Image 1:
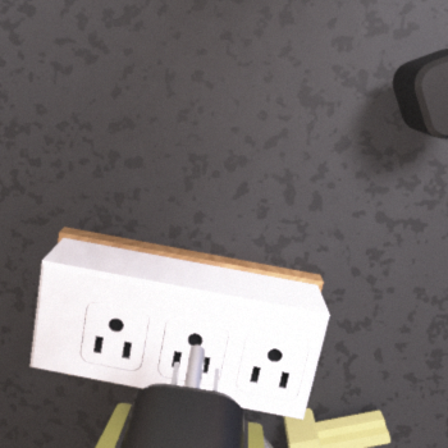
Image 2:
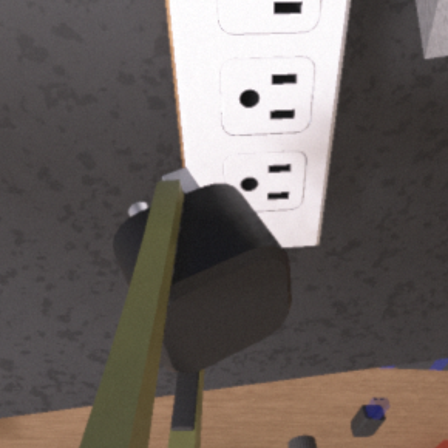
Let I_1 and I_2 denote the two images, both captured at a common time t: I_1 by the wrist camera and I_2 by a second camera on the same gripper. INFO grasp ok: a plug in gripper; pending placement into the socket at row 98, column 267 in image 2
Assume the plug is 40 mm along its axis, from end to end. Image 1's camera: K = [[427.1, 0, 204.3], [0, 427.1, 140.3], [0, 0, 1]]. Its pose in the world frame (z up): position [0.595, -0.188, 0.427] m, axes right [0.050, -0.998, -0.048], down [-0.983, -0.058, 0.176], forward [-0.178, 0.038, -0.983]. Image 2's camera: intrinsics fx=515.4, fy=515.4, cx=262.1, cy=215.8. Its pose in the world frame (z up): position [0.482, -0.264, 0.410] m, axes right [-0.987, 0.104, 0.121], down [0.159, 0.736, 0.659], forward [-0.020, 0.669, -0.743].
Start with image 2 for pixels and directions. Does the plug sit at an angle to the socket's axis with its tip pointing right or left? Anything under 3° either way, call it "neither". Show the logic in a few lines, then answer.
Tip at (160, 199)
30 mm back along its center line: (208, 282)
If it were straight, that would be at (156, 292)
The difference has a component of 51.2 px right
At about 4.84 px/mm, that's 51.2 / 4.84 = 10.6 mm
Its back end leans asin(10.6 / 30) = 21° that way, so its tip points left
Answer: Left
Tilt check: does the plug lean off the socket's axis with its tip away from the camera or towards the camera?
Towards
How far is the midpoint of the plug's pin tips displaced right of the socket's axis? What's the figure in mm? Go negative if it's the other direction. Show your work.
Tip at (160, 199), socket at (267, 98)
Gap along the axis ≈ 47.9 mm
Pushed straight in, it lands at (164, 104)
Its miss has a component of 103.3 px left
Scale that way ≈ 3.12 px/mm
Offset = 103.3 / 3.12 = 33.1 mm
Answer: -33.1
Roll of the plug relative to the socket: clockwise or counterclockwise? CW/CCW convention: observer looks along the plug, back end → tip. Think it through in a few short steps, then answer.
Across its tip, its midline runs from (128, 212) to (190, 188)
Matched to the socket, that would run from (128, 209) to (191, 190)
So it's rolled about 6° counterclockwise
Answer: Counterclockwise
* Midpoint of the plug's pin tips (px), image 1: (197, 360)
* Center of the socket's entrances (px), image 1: (192, 352)
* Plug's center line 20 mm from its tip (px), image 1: (187, 430)
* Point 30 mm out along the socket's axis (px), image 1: (186, 406)
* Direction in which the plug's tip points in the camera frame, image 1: [0.12, -0.50, 0.86]
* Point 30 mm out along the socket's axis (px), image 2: (281, 150)
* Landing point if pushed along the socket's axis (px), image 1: (204, 282)
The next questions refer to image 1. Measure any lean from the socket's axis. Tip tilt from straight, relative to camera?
21° toward the camera.
